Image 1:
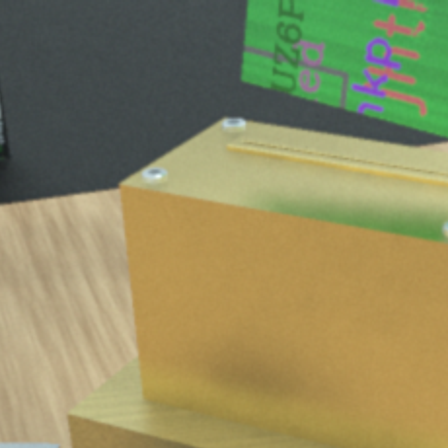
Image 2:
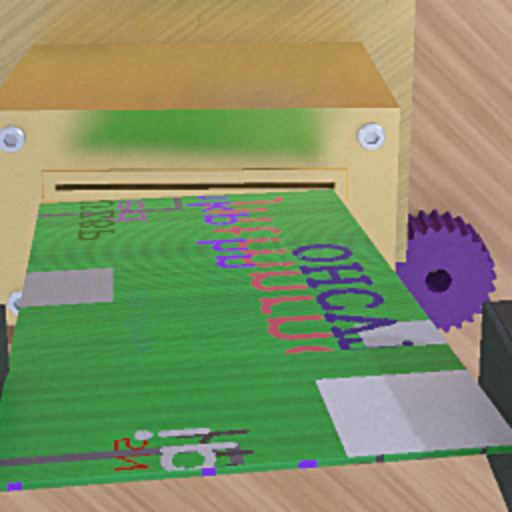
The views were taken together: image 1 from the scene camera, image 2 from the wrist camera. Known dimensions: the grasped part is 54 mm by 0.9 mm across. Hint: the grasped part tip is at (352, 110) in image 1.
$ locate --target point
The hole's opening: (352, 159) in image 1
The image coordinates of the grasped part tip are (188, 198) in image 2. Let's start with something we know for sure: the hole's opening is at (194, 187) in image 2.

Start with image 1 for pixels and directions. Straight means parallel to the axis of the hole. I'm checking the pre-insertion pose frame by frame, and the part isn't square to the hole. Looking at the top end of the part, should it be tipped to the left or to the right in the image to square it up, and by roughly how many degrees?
To the left, about 8°
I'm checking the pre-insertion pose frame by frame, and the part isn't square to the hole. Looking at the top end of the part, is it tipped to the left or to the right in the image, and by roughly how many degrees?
To the right, about 8°
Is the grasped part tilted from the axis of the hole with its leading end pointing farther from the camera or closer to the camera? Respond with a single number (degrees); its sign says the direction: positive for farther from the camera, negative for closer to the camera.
-1
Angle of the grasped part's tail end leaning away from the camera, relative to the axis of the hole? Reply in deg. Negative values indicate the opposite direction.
+1
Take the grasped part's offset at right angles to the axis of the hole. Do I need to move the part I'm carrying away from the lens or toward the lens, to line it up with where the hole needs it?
I need to move it toward the lens.
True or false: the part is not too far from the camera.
False
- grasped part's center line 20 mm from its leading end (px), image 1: (364, 15)
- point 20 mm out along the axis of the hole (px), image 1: (351, 67)
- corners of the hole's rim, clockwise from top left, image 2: (59, 184), (329, 182), (329, 189), (60, 191)
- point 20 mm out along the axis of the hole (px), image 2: (191, 230)
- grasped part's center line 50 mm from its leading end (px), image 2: (219, 314)
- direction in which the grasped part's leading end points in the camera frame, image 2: [-0.11, -0.15, 0.98]
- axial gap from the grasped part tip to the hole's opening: 10.1 mm
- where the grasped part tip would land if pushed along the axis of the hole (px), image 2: (190, 177)
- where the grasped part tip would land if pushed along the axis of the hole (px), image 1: (352, 155)
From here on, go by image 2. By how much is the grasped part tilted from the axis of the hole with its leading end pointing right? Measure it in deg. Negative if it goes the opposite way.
-6
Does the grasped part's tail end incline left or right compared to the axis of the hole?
right
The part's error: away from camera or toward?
Toward the camera.
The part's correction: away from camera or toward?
Away from the camera.
